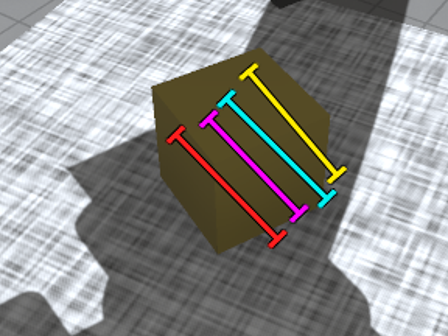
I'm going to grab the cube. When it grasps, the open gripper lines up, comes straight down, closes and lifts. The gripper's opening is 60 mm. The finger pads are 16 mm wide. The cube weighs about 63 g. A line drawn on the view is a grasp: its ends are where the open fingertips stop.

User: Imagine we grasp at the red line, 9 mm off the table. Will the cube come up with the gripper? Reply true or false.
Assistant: true
